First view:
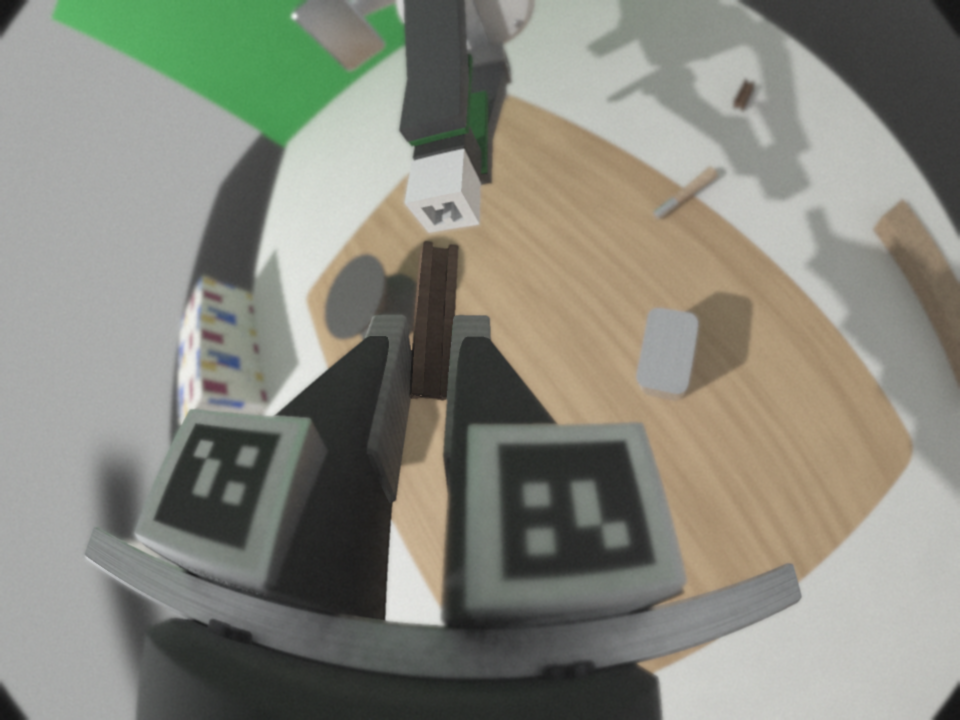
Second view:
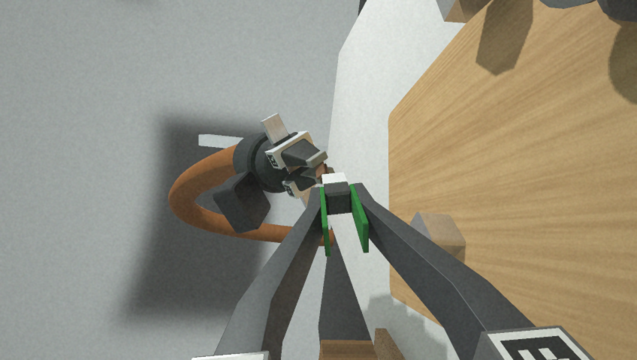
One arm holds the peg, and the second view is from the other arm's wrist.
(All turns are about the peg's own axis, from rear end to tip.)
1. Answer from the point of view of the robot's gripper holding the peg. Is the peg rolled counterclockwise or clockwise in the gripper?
Clockwise
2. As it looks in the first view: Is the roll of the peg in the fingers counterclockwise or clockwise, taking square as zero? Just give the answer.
Clockwise
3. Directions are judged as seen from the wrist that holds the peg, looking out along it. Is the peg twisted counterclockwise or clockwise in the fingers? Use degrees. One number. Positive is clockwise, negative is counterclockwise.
14
